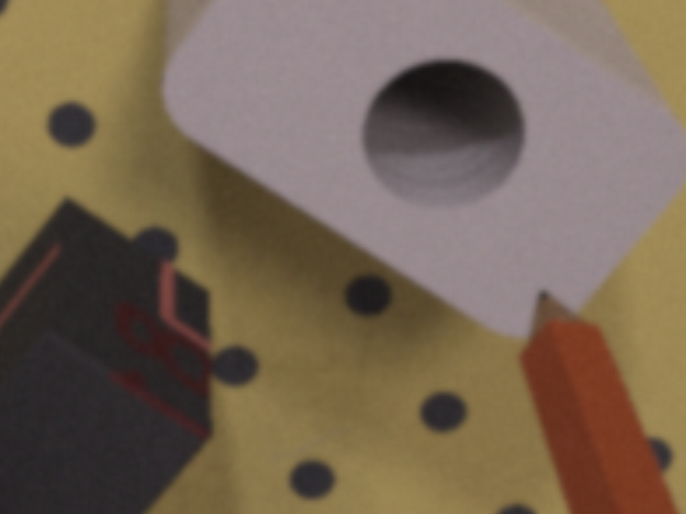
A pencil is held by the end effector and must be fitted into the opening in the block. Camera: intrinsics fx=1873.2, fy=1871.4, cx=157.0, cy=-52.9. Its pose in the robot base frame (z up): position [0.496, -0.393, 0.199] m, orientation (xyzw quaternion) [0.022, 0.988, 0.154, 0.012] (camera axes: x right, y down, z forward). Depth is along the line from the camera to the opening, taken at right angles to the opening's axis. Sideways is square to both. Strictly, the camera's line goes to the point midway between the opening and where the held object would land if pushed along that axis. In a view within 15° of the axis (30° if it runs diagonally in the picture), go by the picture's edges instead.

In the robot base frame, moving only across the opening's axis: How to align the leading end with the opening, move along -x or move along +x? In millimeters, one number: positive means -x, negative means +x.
-4.1
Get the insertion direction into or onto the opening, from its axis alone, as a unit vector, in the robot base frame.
[0.00, 0.00, -1.00]
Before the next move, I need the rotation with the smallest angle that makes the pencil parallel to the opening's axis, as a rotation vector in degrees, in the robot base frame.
[0, 0, 0]
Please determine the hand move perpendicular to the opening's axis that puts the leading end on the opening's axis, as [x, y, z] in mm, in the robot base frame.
[4.1, -1.3, 0.0]
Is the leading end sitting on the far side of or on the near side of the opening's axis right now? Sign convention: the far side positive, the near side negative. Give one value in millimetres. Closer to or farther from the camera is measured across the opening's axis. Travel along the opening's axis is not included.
+2.5
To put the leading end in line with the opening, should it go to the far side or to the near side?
Near side
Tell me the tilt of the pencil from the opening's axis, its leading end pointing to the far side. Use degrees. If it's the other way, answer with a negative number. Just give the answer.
0
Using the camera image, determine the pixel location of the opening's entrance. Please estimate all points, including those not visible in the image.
(443, 134)
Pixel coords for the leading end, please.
(542, 294)
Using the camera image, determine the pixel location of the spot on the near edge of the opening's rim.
(418, 63)
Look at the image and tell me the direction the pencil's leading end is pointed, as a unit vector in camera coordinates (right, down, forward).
[0.02, -0.30, 0.95]
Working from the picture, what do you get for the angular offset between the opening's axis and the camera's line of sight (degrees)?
25
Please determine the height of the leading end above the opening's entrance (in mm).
28.4
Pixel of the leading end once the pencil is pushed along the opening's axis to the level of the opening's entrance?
(487, 146)
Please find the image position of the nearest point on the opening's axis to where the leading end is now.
(490, 281)
